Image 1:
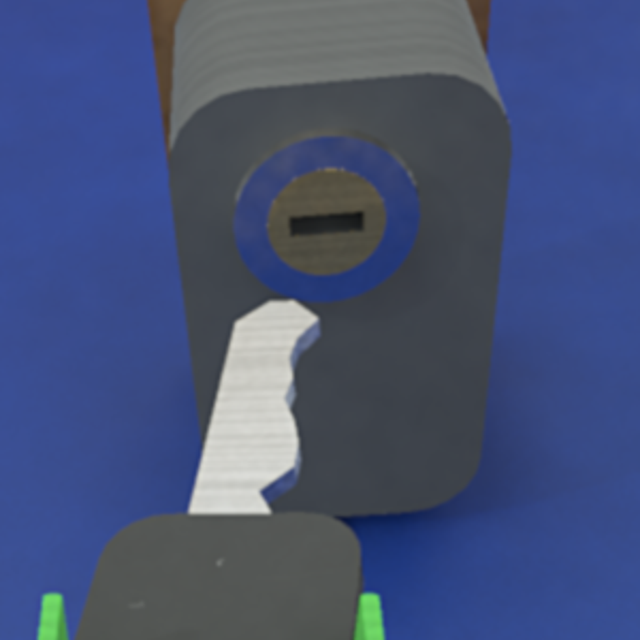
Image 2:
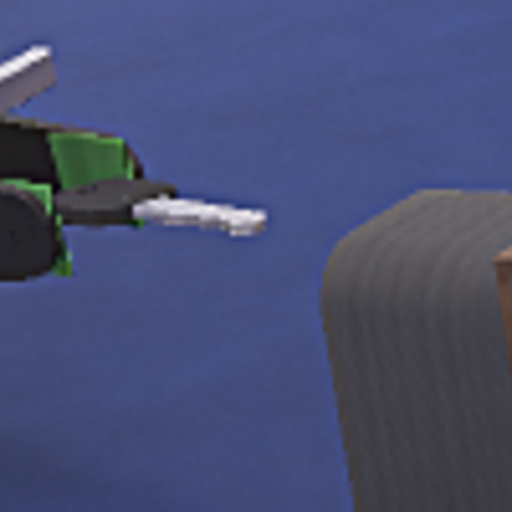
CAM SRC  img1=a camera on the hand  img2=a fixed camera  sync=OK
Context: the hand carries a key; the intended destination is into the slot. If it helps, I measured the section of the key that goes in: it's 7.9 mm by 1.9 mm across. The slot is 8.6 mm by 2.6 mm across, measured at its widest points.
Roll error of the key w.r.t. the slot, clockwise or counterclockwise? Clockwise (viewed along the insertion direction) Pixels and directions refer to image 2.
Counterclockwise
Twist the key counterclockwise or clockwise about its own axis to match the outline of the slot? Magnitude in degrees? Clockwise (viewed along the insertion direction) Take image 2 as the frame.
Clockwise, 4.5°
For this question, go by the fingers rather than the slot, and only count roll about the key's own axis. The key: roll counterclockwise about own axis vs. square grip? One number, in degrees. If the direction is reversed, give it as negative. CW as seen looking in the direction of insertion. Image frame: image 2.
+9.6
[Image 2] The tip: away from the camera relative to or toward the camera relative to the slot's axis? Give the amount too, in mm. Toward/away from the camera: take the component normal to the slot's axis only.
Away, 1.8 mm
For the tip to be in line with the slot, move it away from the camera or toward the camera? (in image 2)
Toward
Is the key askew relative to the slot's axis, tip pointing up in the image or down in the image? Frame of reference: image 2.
Down
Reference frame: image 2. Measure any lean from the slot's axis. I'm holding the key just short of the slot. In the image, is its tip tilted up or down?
Down
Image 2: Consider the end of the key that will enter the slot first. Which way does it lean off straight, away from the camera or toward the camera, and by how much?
Toward the camera, 8.2°
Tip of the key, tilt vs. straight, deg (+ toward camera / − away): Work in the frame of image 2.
8.2°
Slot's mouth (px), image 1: (326, 223)
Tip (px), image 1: (282, 310)
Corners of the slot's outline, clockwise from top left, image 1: (289, 216), (363, 210), (363, 230), (289, 236)
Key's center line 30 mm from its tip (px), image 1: (237, 533)
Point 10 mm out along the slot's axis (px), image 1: (332, 271)
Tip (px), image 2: (259, 226)
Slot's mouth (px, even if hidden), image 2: (394, 303)
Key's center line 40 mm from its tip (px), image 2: (106, 201)
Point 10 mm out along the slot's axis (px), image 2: (343, 299)
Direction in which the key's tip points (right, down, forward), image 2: [0.74, 0.10, -0.66]
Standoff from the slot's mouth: 29.9 mm
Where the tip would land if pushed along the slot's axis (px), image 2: (405, 236)
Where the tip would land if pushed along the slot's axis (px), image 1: (271, 153)
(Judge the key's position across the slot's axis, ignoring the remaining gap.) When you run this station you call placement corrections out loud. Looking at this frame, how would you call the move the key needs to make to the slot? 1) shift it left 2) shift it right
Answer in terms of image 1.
2
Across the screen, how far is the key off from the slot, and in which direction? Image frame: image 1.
5.4 mm to the left
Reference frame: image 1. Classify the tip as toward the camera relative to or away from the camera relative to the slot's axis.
Toward
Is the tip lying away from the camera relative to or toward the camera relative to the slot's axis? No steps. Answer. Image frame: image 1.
Toward
